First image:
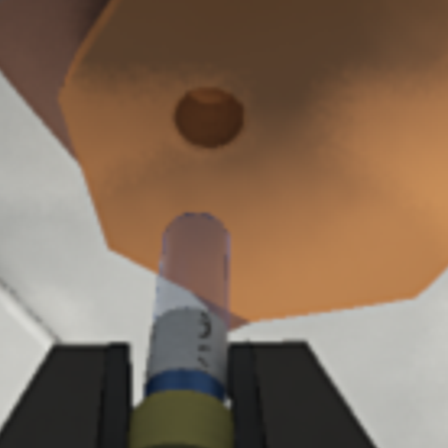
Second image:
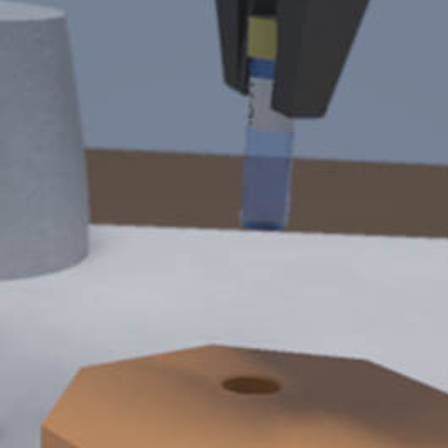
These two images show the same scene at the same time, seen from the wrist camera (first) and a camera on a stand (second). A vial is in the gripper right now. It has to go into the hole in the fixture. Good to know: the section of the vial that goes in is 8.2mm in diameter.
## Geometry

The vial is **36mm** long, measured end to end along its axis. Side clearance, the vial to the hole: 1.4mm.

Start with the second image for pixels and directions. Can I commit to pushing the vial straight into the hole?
Yes. It's lined up and straight, so slide it straight in.

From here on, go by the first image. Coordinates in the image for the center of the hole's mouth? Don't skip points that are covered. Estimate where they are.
(208, 120)

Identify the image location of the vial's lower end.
(196, 235)

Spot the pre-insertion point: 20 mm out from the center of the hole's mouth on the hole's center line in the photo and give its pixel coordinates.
(203, 194)

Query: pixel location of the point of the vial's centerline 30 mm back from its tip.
(182, 426)

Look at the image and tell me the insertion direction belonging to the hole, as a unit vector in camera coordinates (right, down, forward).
[0.04, -0.45, 0.89]

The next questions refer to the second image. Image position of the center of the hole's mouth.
(251, 383)

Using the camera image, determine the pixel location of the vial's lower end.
(263, 226)

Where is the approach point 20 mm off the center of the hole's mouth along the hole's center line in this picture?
(258, 279)

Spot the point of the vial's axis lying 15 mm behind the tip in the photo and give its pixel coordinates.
(269, 141)

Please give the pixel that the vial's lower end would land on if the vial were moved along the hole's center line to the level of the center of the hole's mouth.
(251, 382)

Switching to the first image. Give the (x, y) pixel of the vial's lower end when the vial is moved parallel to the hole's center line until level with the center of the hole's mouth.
(205, 118)
